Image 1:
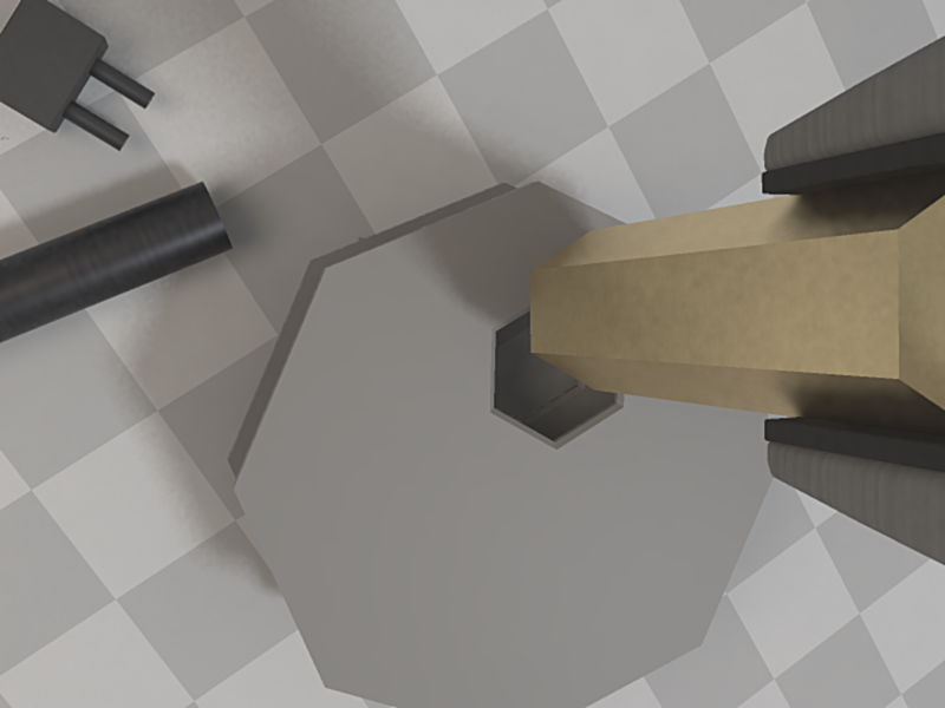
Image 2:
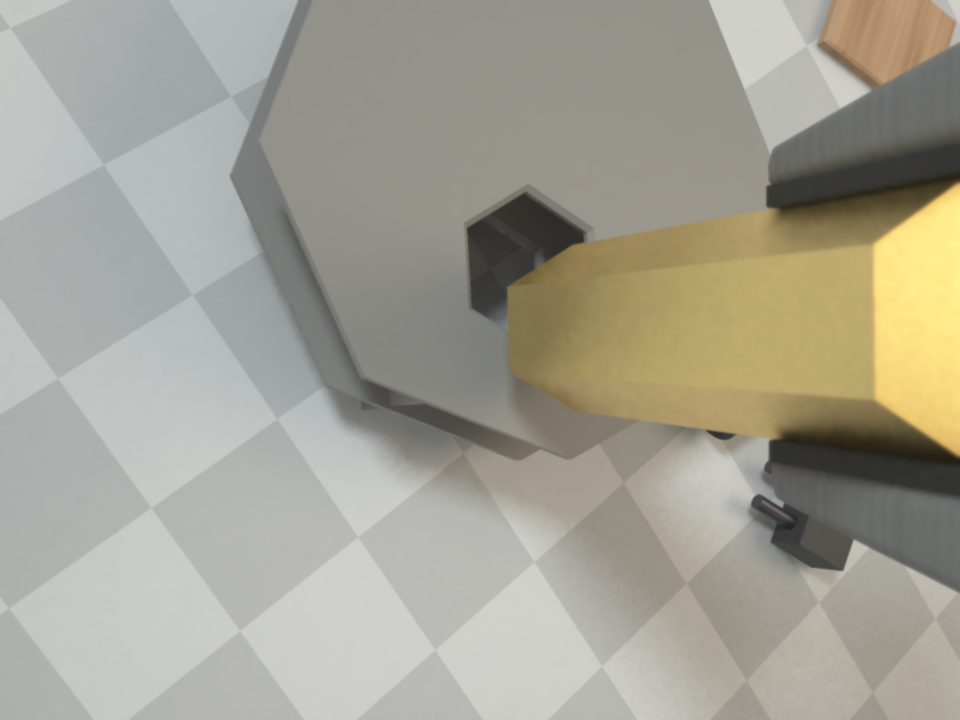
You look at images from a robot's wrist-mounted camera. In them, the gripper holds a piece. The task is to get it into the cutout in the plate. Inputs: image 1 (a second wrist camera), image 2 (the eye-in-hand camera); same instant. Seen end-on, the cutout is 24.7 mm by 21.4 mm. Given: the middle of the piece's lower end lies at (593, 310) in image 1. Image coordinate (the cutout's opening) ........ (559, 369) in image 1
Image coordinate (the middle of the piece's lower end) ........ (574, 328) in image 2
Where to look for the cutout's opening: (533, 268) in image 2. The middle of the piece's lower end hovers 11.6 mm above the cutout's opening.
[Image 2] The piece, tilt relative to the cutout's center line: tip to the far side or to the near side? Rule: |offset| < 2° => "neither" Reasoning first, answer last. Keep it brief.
Tip at (574, 328)
50 mm back along its center line: (799, 323)
If it were straight, that would be at (829, 266)
The difference has a component of 40.8 px to the near side
At about 7.48 px/mm, that's 40.8 / 7.48 = 5.5 mm
Its tail end leans asin(5.5 / 50) = 6° that way, so its tip points to the far side
Answer: Far side
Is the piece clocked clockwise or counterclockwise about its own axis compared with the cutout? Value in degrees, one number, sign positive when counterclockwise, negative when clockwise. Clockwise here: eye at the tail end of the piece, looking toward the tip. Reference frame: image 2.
0
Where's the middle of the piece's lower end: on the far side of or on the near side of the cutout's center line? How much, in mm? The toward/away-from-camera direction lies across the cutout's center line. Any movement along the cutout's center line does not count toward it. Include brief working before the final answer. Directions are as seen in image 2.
Image 2: tip at (574, 328), cutout at (533, 268)
Image 1: tip at (593, 310), cutout at (559, 369)
Let g be the gap along the axis, d the offset away from image 2's camera, and s the offset downward in image 2
s ≈ 10.3 mm
In image 2 it looks 2.6 mm out along the axis: 0.51 g + 0.86 d - 0.05 s = 2.6
In image 1 it looks 1.0 mm out along the axis: 0.39 g - 0.72 d - 0.58 s = 1.0
Solving: g = 11.7 mm, d = -3.3 mm
Answer: 3.3 mm to the near side
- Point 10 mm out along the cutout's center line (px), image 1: (583, 379)
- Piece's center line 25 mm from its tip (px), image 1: (685, 308)
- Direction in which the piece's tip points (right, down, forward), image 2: [-0.36, -0.02, 0.93]
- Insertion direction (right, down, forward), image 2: [-0.44, 0.09, 0.90]
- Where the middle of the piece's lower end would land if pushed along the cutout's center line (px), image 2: (535, 337)
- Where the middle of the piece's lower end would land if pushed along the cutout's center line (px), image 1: (565, 302)
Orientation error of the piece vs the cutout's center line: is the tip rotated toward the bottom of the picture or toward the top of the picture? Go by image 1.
Down
